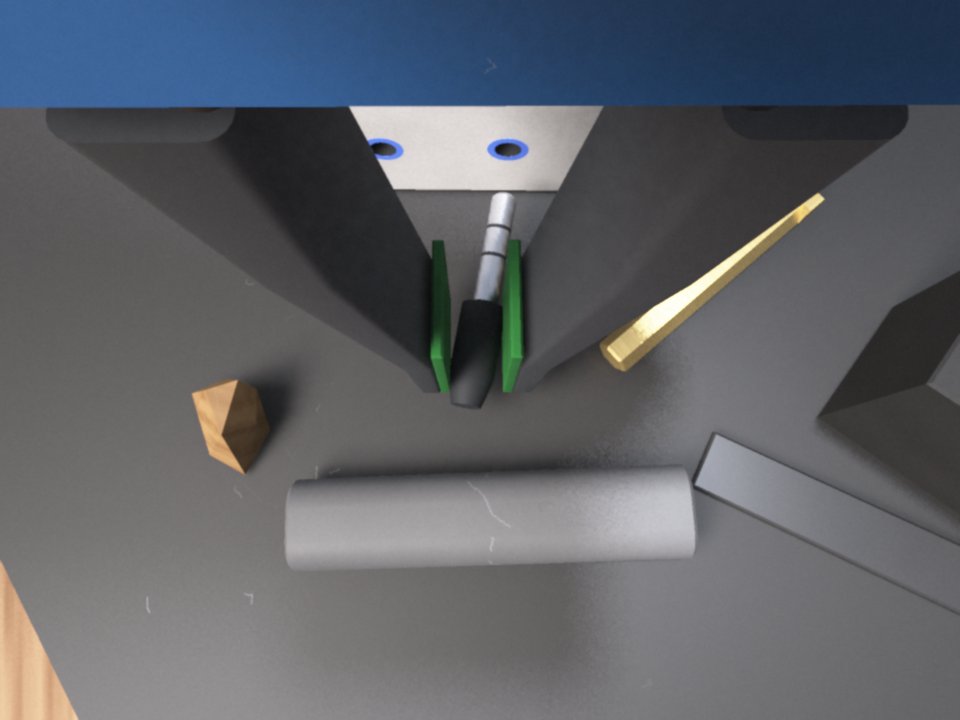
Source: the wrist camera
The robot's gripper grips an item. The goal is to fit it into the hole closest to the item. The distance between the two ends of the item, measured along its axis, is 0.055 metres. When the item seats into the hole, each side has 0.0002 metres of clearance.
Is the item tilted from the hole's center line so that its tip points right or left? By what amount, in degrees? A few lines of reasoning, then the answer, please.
Tip at [505, 196]
50 mm back along its center line: [469, 385]
If it were straight, that would be at [498, 388]
The difference has a component of 28.6 px left
At about 4.15 px/mm, that's 28.6 / 4.15 = 6.9 mm
Its back end leans asin(6.9 / 50) = 8° that way, so its tip points right
Answer: 8° right

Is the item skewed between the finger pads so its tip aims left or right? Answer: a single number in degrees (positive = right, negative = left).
11

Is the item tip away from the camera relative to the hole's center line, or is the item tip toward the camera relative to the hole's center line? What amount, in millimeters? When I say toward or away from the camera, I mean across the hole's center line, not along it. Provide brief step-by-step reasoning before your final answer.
Tip at [505, 196], hole at [507, 149]
Gap along the axis ≈ 8.6 mm
Pushed straight in, it lands at [506, 165]
Its miss has a component of 15.9 px away from the camera
Scale that way ≈ 2.03 px/mm
Offset = 15.9 / 2.03 = 7.8 mm
Answer: 7.8 mm away

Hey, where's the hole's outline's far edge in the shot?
[507, 156]

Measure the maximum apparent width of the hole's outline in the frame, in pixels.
27

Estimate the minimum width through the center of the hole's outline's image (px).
14

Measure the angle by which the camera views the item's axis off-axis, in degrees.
64

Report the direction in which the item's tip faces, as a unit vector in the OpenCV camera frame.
[0.18, -0.96, 0.20]

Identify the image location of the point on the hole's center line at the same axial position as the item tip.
[506, 181]
